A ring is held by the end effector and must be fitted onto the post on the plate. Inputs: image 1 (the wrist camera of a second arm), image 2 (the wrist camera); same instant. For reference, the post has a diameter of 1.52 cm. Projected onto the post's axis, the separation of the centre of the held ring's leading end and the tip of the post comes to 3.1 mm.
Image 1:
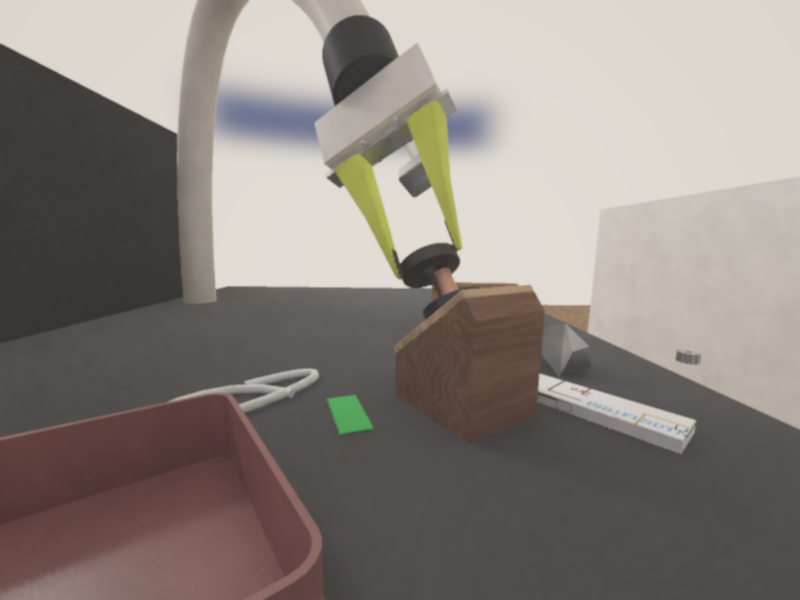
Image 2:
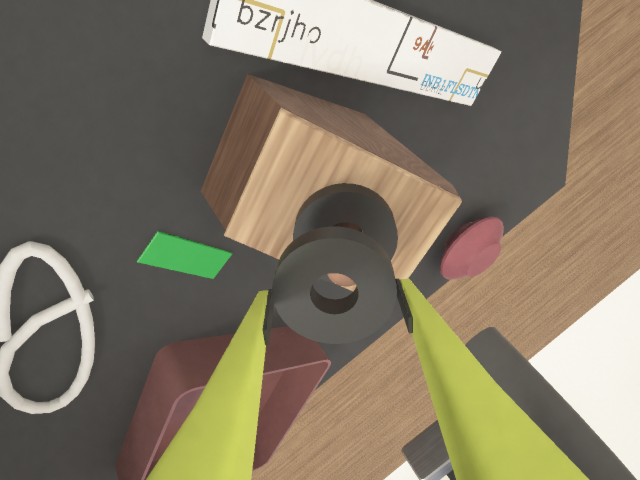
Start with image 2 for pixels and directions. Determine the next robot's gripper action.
Tilt the ring's tail end 2° to the far side, pivoting on its leading end. Shift the ring 0.46 cm right and 0.24 cm to the near side. Then guide it straight on.
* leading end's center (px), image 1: (432, 272)
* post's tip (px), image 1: (440, 273)
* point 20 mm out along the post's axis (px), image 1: (430, 251)
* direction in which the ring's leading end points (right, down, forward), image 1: [0.31, 0.86, -0.39]
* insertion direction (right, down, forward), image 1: [0.32, 0.88, -0.36]
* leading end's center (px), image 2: (334, 279)
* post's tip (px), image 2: (346, 270)
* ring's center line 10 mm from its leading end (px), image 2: (334, 294)
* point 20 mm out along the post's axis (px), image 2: (347, 300)
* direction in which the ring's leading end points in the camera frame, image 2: [0.04, -0.44, 0.90]
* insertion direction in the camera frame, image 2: [0.02, -0.47, 0.88]
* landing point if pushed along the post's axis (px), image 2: (334, 275)
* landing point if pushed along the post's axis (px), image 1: (433, 275)

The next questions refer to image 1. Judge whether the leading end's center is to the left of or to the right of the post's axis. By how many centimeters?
0.51 cm left
